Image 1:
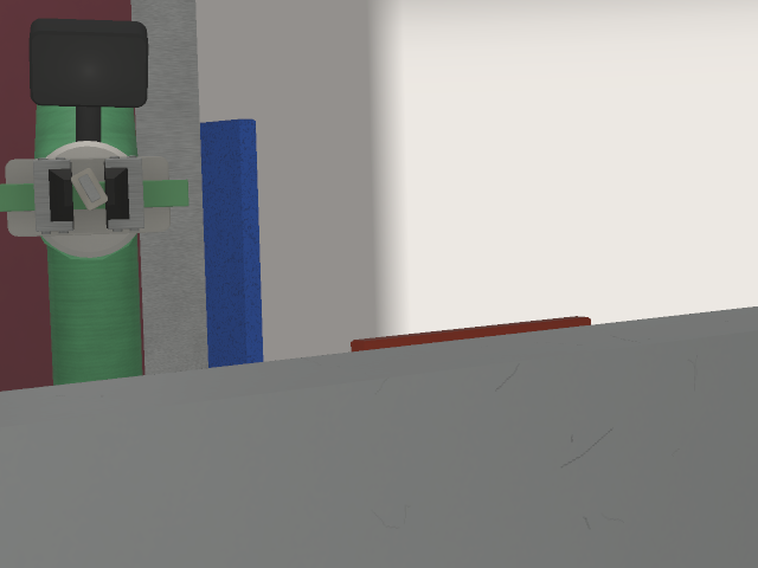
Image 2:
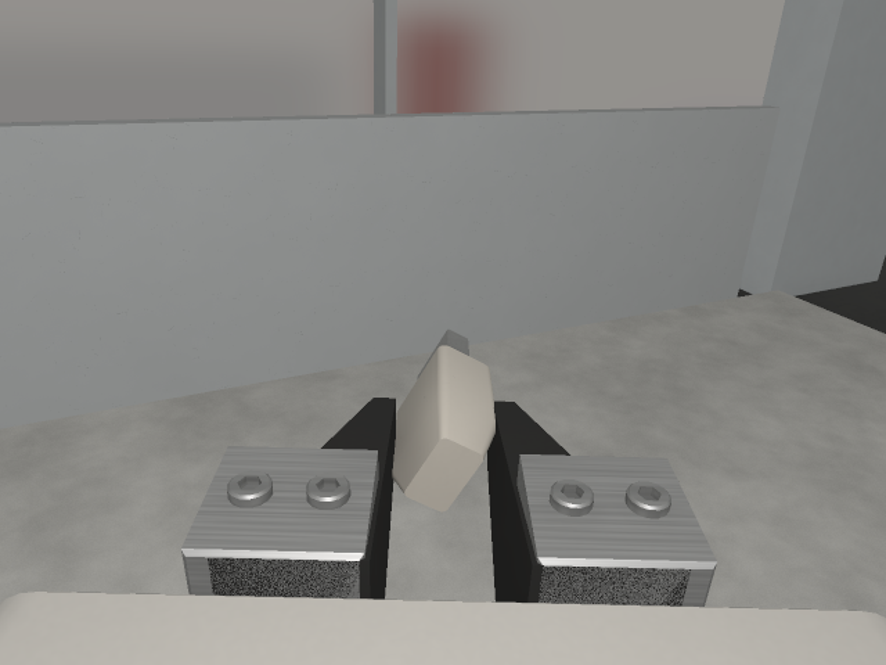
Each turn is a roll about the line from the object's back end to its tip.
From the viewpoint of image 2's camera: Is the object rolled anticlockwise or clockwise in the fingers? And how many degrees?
clockwise, 27.5°
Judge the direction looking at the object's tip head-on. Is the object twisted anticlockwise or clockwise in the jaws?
anticlockwise
